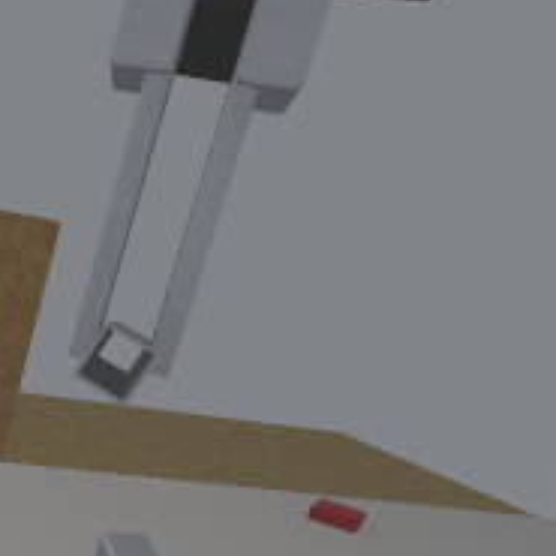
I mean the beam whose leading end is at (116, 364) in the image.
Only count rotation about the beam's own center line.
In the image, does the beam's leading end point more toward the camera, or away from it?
Toward
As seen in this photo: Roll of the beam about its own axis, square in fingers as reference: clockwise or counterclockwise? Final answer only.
Clockwise
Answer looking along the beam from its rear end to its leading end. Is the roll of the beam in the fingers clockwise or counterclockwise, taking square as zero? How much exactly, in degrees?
18° counterclockwise
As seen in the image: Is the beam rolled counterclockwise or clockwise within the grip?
Clockwise
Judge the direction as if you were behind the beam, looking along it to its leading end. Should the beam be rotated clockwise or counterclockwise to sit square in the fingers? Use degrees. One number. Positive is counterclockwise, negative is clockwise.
-18
